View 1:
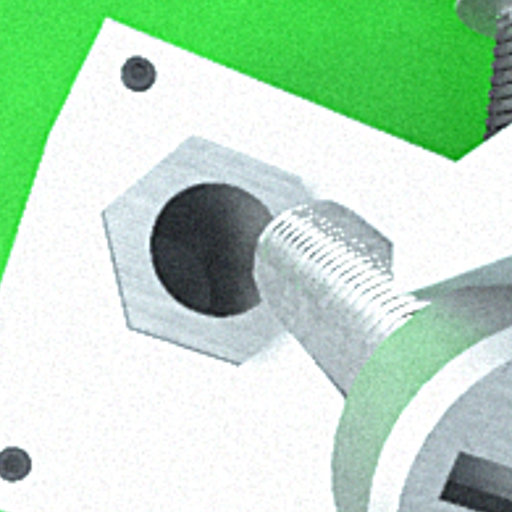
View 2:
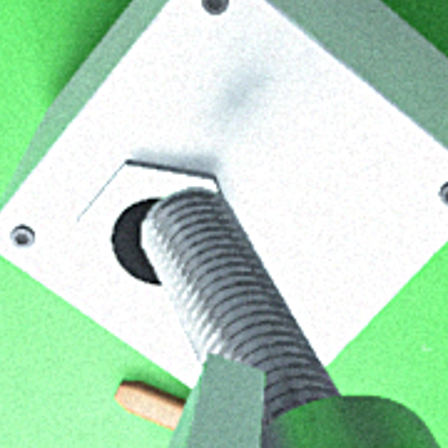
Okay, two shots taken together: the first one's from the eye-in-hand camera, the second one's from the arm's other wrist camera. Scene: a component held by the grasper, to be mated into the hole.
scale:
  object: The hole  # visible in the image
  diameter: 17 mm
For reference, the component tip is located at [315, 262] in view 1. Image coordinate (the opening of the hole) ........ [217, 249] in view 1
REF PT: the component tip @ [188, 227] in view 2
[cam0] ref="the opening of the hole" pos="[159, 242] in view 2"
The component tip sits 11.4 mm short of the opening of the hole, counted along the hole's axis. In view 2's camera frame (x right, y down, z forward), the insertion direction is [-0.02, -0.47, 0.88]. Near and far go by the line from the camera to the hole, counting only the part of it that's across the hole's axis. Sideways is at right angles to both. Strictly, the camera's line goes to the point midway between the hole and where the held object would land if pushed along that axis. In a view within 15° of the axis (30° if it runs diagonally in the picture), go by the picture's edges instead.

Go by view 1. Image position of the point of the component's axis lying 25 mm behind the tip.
[373, 319]
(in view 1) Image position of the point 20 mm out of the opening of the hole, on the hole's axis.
[254, 224]
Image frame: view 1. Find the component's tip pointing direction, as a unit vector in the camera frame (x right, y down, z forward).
[-0.33, -0.37, 0.87]
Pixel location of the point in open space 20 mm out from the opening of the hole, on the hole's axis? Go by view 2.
[147, 293]
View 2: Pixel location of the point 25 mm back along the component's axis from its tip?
[233, 313]
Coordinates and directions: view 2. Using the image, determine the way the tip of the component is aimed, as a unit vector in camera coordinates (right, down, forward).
[-0.35, -0.57, 0.74]
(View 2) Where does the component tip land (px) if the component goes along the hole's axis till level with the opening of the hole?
[193, 200]
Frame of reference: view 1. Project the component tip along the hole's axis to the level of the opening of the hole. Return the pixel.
[291, 274]
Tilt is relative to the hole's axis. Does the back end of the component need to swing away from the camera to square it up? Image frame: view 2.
No
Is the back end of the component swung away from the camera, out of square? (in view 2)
Yes
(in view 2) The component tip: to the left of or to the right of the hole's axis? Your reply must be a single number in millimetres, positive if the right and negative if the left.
+4
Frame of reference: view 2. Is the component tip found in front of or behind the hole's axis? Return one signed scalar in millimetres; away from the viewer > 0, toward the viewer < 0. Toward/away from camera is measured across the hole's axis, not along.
-9
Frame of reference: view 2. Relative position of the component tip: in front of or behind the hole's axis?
In front
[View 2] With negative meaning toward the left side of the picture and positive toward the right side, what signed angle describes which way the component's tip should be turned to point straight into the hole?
+21.3°
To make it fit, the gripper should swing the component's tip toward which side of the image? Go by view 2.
Right
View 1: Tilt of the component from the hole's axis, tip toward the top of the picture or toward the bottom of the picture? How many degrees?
18.0 degrees up
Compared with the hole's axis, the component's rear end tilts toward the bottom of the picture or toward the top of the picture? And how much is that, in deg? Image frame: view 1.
18.0 degrees down
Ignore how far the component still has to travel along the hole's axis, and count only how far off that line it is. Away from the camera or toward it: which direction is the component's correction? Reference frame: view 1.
Toward the camera.
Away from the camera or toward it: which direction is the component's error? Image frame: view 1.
Away from the camera.
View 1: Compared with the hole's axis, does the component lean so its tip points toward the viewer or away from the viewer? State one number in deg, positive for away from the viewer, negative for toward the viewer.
+12.3
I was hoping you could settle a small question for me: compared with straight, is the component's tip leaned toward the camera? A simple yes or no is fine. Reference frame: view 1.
No
